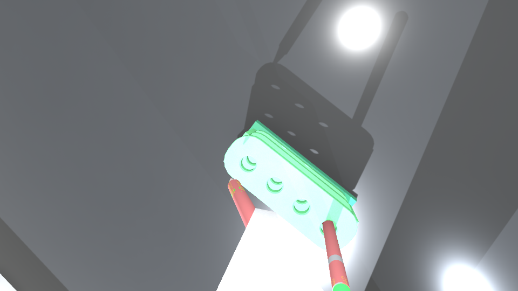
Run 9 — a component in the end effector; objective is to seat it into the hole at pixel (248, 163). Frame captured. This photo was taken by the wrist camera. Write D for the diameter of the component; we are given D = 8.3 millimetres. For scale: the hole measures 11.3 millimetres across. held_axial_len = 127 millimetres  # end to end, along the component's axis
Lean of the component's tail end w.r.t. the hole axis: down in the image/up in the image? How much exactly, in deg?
2° down
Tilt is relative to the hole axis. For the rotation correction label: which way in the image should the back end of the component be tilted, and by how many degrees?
Left, 23°
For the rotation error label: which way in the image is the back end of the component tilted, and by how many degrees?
Right, 23°
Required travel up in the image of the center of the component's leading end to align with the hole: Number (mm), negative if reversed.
7.6
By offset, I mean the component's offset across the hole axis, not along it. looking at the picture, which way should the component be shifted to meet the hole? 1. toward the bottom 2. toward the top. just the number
2
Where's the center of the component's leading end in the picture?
(230, 178)
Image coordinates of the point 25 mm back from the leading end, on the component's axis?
(236, 190)
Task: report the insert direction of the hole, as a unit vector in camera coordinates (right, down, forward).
[0.15, -0.13, 0.98]
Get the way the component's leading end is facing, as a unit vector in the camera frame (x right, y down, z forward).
[-0.24, -0.17, 0.96]
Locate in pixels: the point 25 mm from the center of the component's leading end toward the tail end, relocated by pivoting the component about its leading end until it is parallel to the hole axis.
(220, 188)
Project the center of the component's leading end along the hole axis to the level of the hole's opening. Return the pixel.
(235, 173)
